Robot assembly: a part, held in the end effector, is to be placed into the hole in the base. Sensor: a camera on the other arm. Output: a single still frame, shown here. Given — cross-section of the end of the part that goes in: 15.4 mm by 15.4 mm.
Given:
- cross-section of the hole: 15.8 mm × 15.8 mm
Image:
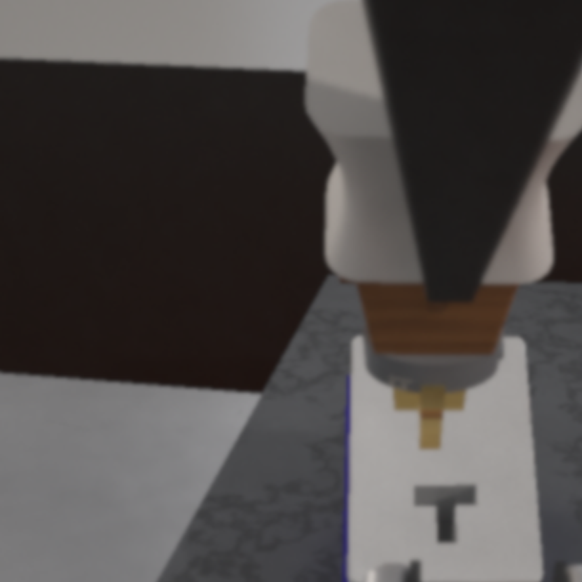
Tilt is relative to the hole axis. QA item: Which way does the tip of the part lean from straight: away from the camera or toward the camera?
The tip leans 2° away from the camera.
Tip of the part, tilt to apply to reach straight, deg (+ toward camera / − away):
2°
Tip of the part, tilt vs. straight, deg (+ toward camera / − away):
-2°
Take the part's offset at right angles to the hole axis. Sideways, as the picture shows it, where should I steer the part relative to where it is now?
Further right
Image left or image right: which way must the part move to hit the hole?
Image right
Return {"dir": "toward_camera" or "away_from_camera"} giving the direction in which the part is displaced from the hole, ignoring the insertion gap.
{"dir": "away_from_camera"}
